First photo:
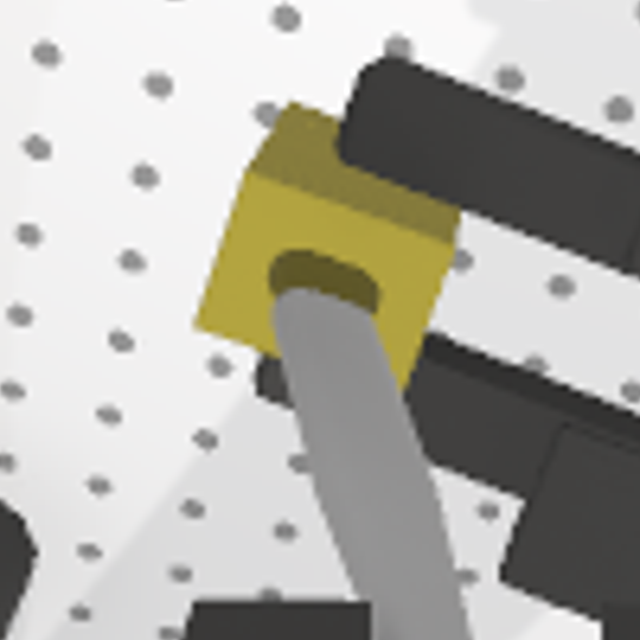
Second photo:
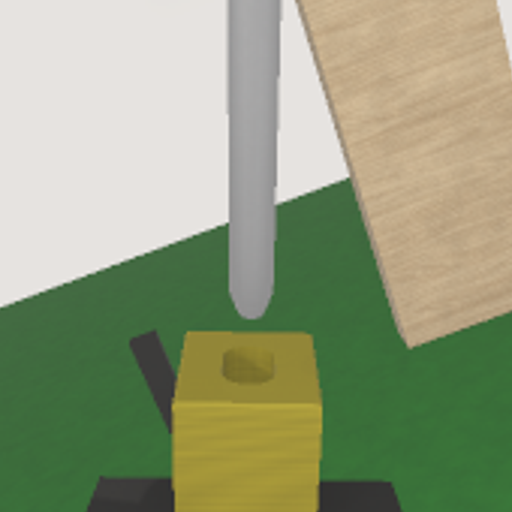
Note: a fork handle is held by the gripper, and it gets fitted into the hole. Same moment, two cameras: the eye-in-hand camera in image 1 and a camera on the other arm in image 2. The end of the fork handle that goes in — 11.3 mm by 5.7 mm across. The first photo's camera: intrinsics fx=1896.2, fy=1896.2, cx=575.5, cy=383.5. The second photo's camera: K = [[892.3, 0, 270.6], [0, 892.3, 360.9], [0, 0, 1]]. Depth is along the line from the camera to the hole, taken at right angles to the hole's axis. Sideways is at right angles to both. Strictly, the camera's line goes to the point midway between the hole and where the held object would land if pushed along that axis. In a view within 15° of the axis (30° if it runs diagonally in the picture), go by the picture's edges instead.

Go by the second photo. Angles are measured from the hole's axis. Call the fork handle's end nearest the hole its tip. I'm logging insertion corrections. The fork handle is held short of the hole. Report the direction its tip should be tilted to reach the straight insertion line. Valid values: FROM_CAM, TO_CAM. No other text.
TO_CAM
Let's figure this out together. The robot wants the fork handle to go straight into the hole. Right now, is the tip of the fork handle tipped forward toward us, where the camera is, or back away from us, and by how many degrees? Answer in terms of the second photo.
Back away from us, 12 degrees.
